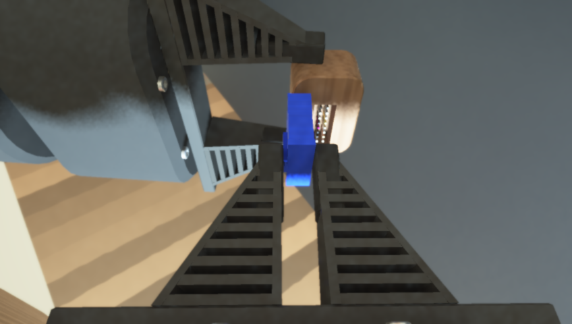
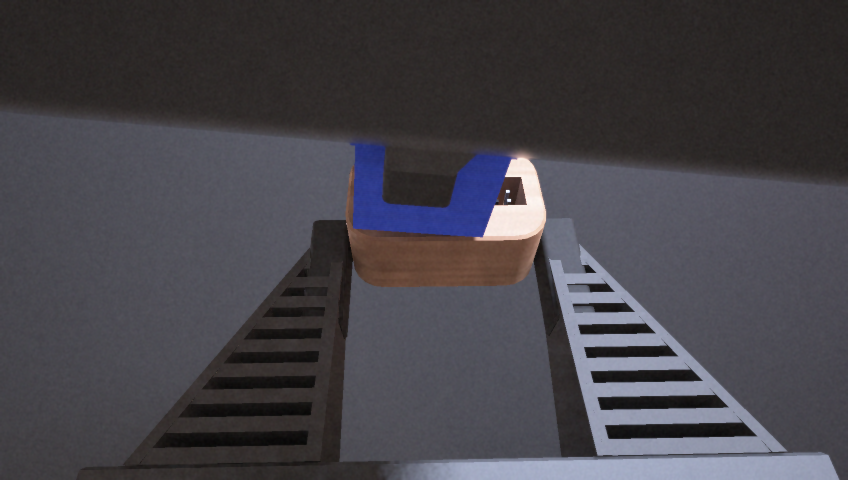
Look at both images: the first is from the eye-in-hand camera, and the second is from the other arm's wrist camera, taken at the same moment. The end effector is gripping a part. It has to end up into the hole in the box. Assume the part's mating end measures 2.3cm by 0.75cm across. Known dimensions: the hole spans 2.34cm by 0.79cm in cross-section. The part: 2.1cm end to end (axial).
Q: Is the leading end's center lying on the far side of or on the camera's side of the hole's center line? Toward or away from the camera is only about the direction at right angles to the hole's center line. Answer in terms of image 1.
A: camera's side
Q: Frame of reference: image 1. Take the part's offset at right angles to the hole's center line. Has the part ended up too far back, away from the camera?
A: No
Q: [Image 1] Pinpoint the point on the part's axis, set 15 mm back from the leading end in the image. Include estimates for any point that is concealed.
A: [298, 151]
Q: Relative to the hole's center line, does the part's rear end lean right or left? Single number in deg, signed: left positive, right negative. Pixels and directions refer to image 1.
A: +1
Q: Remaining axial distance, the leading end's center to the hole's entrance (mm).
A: 3.6 mm
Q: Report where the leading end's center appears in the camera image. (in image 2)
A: [418, 217]
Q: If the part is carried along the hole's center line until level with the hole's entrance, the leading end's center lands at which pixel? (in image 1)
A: [297, 109]
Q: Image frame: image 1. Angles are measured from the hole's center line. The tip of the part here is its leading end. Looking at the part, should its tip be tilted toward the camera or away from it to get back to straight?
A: away
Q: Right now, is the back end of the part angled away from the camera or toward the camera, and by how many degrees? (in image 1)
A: Away from the camera, 7 degrees
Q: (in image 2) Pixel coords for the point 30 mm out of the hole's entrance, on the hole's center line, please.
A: [480, 52]
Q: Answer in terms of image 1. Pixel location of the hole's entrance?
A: [322, 128]
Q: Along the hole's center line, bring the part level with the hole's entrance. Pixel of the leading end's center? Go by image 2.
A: [418, 230]
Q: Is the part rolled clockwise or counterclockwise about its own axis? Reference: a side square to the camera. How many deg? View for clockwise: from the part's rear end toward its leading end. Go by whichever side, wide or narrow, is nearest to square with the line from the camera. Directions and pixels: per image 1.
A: 4 deg clockwise
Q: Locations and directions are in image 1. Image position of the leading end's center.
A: [297, 116]
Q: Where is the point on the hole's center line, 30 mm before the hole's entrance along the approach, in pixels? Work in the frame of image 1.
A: [330, 193]
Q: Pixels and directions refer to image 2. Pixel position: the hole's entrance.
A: [465, 191]
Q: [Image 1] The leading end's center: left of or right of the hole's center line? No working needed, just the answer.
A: left
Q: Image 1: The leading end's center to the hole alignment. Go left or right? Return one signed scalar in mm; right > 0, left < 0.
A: +8.6
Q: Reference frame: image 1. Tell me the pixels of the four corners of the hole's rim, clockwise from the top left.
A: [314, 104], [336, 104], [328, 148], [309, 148]
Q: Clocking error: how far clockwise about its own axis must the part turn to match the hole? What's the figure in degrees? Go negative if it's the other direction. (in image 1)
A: 0
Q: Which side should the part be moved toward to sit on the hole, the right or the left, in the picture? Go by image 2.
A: right
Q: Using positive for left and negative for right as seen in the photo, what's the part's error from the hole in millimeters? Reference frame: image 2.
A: +8.7 mm
